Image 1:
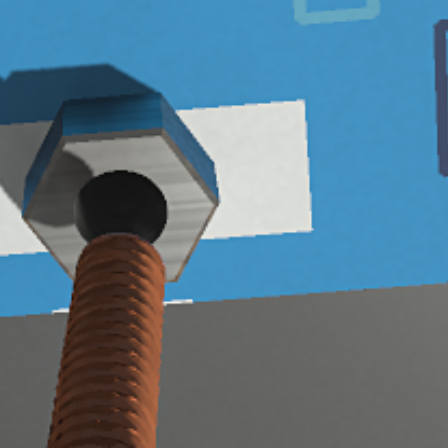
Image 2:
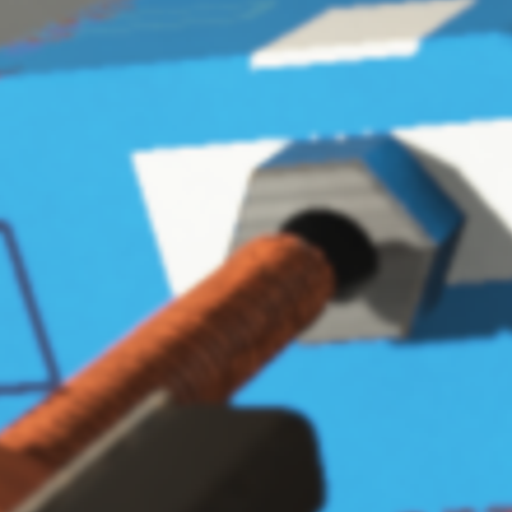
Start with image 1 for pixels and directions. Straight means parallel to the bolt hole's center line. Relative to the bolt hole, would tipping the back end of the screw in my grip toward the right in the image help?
Yes

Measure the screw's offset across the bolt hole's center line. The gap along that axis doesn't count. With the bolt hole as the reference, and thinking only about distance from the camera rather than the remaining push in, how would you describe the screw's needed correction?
Closer to the camera

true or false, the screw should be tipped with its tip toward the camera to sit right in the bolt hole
false

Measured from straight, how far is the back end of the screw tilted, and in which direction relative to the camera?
3°, away from the camera
